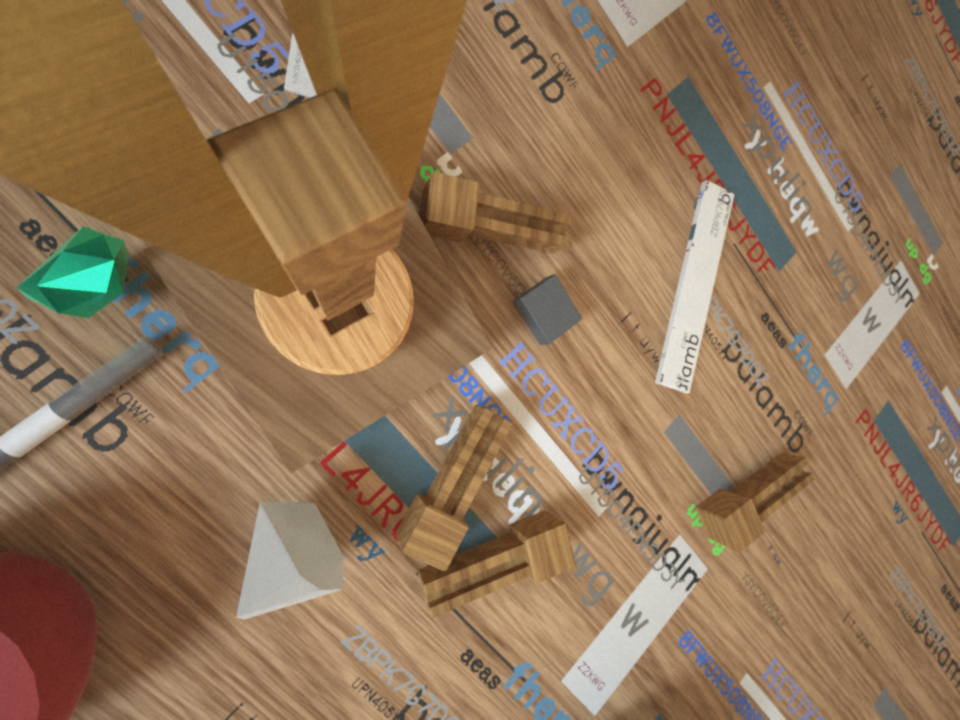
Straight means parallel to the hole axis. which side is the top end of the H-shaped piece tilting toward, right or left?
left

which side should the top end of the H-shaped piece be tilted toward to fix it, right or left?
right

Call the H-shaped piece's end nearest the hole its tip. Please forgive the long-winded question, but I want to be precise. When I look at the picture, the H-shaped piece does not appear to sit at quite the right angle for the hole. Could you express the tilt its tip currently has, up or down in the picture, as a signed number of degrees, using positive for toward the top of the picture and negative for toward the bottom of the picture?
-5°

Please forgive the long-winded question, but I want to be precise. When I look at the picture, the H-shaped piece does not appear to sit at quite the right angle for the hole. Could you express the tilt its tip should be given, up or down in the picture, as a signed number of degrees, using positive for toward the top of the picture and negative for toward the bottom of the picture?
+5°

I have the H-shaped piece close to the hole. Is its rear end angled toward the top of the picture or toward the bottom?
Top

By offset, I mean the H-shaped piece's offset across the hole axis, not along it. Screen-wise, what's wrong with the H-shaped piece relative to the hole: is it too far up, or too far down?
It's too far up on the screen.

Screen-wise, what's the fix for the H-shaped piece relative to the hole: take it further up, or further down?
Take it further down on the screen.

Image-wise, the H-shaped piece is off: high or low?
High

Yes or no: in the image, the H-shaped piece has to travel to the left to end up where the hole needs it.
No
